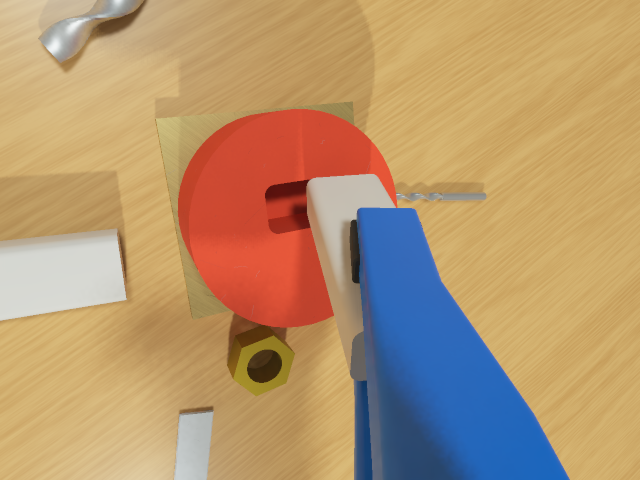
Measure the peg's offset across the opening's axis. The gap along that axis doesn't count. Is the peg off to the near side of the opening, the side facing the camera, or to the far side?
far

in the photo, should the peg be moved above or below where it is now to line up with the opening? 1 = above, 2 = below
2

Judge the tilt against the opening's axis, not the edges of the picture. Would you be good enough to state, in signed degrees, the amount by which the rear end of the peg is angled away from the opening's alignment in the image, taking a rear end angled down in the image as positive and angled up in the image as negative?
+24°

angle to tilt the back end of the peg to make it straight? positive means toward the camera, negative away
-4°

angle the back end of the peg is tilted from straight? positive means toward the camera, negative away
+4°
